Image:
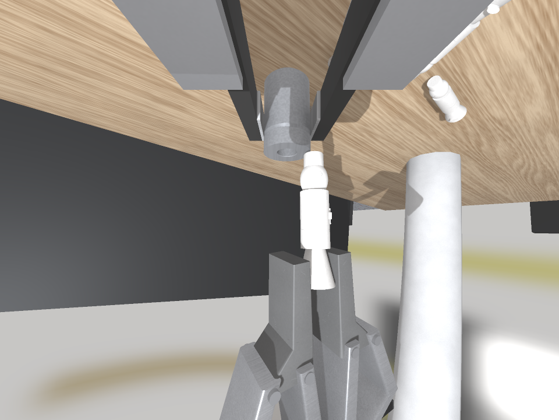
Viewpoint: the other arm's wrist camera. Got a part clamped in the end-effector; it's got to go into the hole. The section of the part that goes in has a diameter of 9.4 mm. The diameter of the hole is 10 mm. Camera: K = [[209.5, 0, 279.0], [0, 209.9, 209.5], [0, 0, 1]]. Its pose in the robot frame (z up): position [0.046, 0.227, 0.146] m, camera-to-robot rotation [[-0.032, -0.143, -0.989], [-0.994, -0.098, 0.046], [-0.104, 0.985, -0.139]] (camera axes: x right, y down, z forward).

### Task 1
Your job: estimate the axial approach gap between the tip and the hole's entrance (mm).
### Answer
3
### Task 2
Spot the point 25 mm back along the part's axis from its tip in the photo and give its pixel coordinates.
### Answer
x=314, y=206
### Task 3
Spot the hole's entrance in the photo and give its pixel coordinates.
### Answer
x=287, y=152
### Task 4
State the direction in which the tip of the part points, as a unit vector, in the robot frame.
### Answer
[0.02, 0.10, -0.99]
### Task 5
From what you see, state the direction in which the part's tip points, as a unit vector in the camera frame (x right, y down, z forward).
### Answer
[0.00, -0.99, 0.13]
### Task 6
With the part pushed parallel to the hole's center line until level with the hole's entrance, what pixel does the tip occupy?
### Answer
x=313, y=149
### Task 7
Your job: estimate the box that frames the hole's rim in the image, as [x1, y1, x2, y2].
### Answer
[277, 148, 296, 156]
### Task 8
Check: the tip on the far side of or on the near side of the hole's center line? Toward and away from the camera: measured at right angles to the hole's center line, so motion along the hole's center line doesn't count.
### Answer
near side
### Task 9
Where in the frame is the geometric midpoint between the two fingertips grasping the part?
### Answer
x=309, y=252
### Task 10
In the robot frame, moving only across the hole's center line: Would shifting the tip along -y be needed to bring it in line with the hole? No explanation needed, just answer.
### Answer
no
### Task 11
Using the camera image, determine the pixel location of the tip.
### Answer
x=313, y=154
